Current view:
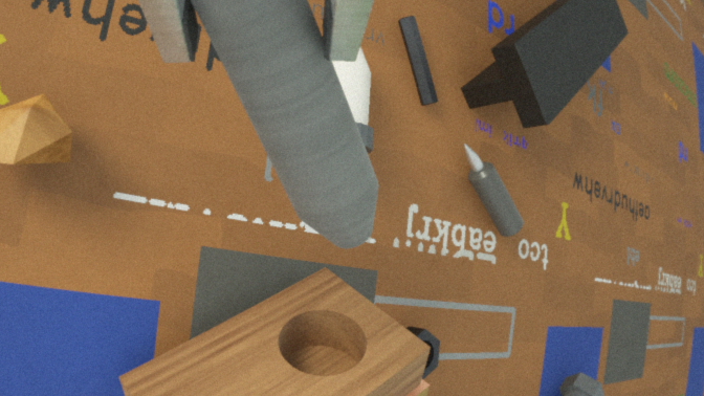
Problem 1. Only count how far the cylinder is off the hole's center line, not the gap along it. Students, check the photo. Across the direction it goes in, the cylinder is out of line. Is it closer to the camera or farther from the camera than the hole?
Farther
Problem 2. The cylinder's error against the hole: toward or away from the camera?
Away
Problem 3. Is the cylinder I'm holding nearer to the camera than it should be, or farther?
It's farther than it should be.
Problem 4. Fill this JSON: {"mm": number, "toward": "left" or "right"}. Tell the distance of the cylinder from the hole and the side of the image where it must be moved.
{"mm": 6.1, "toward": "left"}
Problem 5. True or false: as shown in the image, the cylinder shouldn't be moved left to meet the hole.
False
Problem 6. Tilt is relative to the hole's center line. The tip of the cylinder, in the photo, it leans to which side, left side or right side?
right
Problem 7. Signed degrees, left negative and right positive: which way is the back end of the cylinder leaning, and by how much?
-22°
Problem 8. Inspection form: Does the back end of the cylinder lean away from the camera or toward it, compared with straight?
The back end leans 5° toward the camera.
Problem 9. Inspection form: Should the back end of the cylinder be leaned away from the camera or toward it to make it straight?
The back end should be leaned 5° away from the camera.
